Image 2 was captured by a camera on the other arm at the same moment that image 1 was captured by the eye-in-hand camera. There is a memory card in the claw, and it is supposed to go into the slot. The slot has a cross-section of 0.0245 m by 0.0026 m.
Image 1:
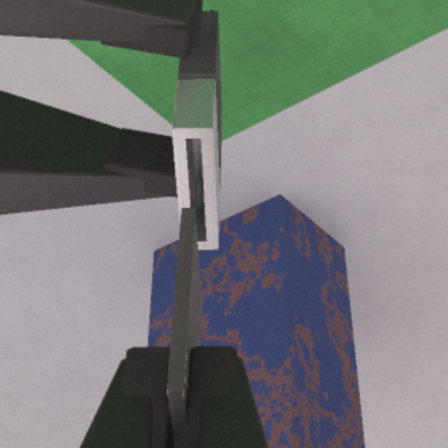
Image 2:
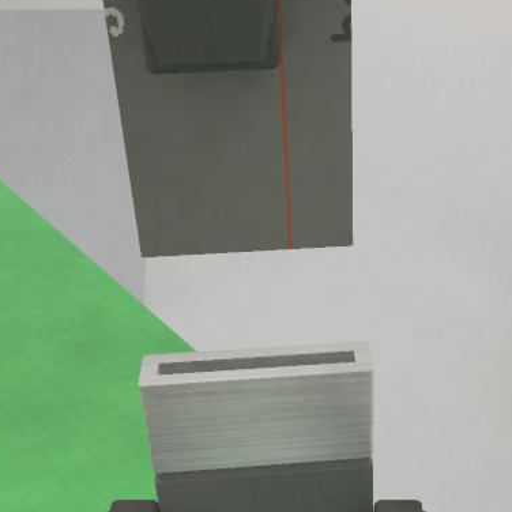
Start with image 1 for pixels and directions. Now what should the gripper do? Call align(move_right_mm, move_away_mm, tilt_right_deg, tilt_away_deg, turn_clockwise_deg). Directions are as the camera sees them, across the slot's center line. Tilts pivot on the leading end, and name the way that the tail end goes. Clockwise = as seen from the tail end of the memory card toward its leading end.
align(0.0, 0.0, 0, 0, 0)
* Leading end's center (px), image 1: (192, 261)
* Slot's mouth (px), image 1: (196, 192)
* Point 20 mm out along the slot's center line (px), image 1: (191, 280)
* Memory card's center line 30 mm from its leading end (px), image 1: (181, 429)
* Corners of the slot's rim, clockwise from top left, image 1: (185, 138), (201, 138), (206, 241), (192, 241)
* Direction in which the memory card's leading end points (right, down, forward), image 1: [-0.01, -0.64, 0.76]
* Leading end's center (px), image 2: (248, 248)
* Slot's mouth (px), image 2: (257, 362)
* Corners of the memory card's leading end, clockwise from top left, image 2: (143, 250), (351, 238), (353, 246), (141, 258)
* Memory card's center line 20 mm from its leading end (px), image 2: (234, 74)
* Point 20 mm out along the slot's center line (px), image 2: (245, 215)
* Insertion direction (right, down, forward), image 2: [0.02, 0.86, 0.52]
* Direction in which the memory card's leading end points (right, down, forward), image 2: [0.02, 0.86, 0.52]
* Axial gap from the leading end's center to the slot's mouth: 15.9 mm
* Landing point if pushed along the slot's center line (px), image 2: (257, 362)
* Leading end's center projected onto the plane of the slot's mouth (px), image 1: (196, 192)
